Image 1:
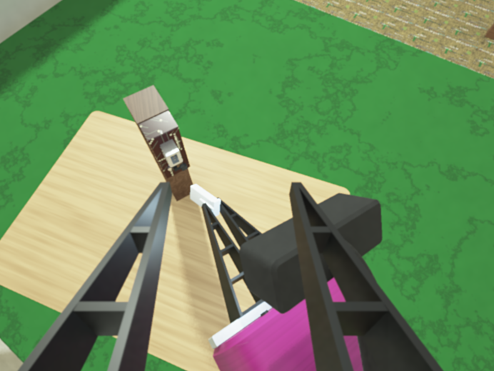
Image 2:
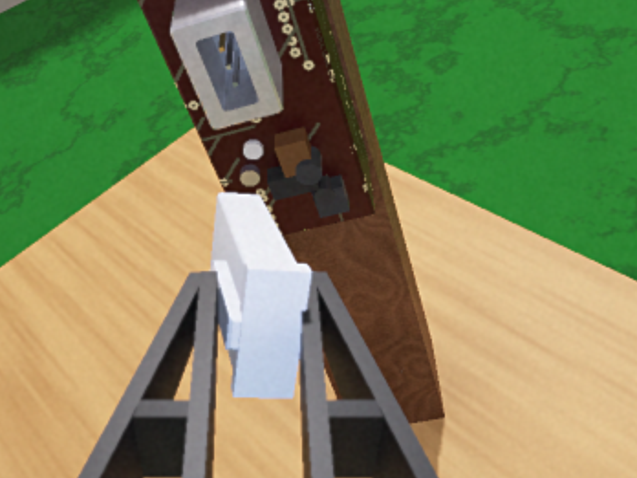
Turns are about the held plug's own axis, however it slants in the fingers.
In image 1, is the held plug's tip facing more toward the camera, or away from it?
away
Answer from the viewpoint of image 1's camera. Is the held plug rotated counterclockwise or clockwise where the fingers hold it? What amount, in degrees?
7 deg clockwise
